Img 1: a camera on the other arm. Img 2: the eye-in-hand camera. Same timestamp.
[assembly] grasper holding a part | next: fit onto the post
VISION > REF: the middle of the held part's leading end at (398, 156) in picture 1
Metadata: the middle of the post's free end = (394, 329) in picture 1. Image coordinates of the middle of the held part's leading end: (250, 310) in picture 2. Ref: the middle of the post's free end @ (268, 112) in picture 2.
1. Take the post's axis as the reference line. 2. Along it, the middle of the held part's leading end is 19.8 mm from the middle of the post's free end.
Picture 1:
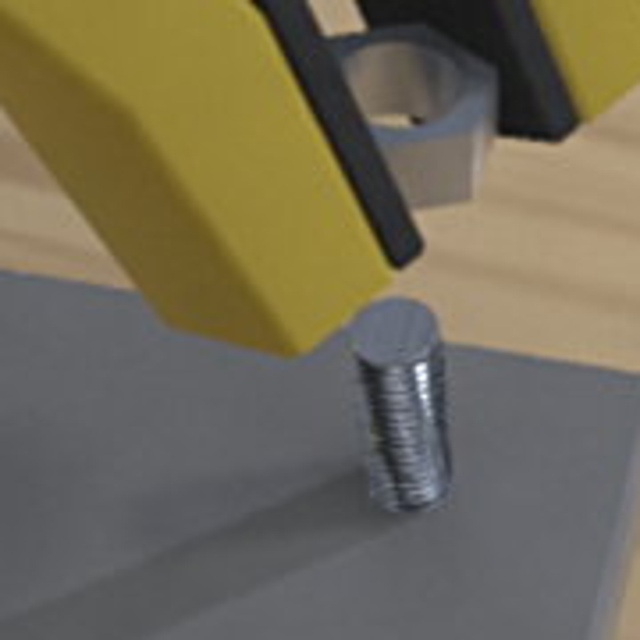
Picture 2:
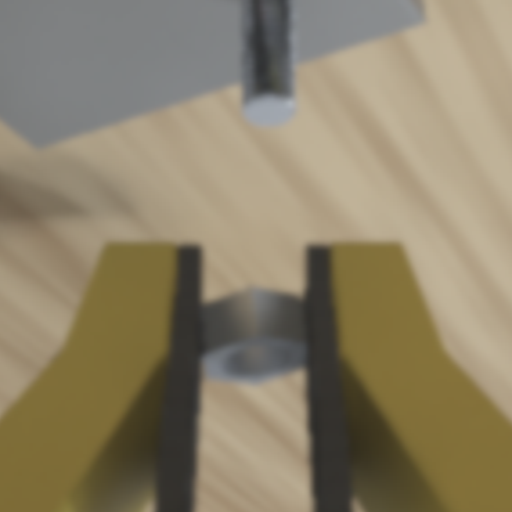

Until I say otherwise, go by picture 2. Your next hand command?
Tilt the part's rear end 7° left, pivoting on its leading end. Move the part 1.9 mm right and 4.2 mm to the near side. Then push it straight on.
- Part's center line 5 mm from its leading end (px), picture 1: (399, 85)
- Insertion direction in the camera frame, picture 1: [-0.04, 0.61, 0.79]
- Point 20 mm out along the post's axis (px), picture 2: (270, 292)
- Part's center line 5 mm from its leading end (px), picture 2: (256, 360)
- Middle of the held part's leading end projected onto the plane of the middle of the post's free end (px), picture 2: (251, 134)
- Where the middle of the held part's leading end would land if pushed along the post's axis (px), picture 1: (421, 381)
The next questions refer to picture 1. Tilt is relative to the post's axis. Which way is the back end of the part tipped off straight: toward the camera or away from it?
The back end is tipped away from the camera.
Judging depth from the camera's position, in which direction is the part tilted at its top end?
Away from the camera's position
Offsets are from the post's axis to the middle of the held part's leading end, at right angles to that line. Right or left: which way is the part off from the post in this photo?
It's off to the right.
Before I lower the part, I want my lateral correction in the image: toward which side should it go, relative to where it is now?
The left.
